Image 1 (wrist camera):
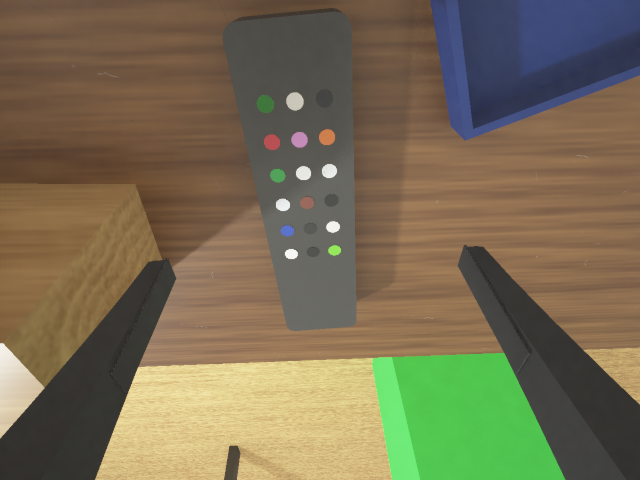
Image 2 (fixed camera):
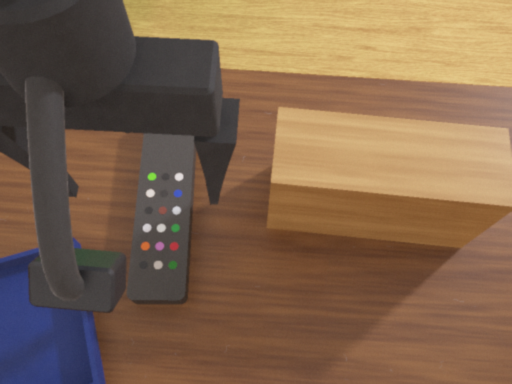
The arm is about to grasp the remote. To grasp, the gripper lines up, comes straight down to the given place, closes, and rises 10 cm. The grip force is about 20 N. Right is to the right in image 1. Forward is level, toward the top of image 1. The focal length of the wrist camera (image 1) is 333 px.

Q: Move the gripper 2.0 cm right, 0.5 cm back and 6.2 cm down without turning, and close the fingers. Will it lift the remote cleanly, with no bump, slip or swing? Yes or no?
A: Yes

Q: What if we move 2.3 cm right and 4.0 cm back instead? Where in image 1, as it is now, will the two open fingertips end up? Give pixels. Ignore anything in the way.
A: (254, 336) and (490, 325)

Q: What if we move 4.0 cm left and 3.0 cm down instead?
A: (97, 221) and (340, 211)

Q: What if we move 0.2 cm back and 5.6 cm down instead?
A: (210, 191) and (416, 182)

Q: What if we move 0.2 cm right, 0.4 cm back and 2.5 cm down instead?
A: (199, 233) and (441, 223)
